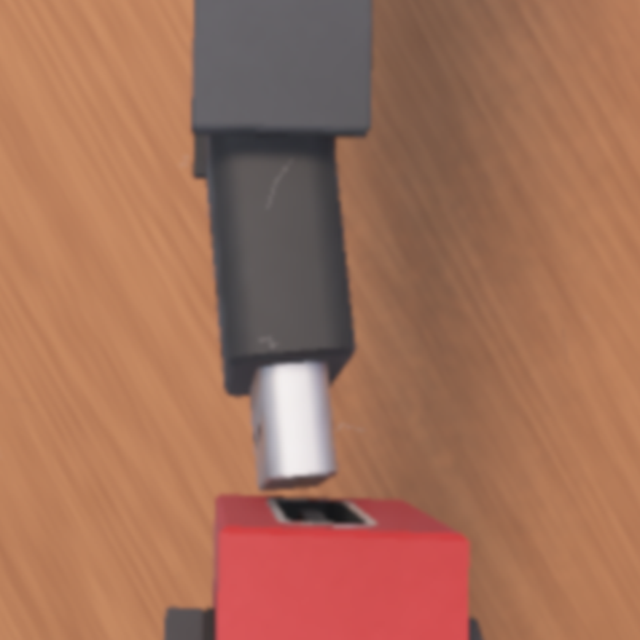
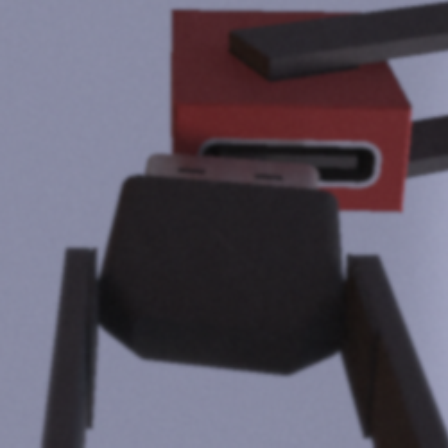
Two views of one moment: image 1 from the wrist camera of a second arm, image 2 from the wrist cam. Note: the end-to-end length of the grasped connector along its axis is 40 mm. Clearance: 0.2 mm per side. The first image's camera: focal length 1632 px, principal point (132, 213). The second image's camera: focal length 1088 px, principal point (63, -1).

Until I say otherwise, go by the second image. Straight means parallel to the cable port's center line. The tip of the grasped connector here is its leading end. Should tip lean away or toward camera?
away
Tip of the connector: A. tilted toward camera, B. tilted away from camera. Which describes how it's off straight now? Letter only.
A
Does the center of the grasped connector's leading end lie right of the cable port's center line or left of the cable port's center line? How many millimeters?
left, 9.3 mm
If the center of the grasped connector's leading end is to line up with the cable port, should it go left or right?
right
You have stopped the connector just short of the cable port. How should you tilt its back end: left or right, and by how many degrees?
Right, 7°
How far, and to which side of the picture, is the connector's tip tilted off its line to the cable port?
7° to the right
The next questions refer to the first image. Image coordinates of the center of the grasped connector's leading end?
(295, 483)
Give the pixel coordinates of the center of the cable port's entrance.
(317, 511)
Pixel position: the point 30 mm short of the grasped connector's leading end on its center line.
(265, 172)
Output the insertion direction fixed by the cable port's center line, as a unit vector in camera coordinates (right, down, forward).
[-0.03, 0.99, -0.10]
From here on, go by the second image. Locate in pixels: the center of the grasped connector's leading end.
(230, 174)
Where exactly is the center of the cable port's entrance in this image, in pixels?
(288, 162)
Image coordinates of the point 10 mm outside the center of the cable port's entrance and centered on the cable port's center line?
(295, 192)
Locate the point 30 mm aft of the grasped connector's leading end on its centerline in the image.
(219, 295)
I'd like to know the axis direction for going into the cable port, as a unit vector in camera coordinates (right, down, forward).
[0.08, -0.31, 0.95]
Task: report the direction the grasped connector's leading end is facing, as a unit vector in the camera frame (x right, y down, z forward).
[0.19, -0.41, 0.89]
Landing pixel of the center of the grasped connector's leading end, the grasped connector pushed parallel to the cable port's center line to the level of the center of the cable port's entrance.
(230, 169)
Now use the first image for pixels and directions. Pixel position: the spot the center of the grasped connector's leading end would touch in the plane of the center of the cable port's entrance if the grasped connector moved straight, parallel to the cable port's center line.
(294, 502)
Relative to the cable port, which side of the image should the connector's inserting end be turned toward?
Left
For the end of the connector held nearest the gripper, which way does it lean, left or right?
left
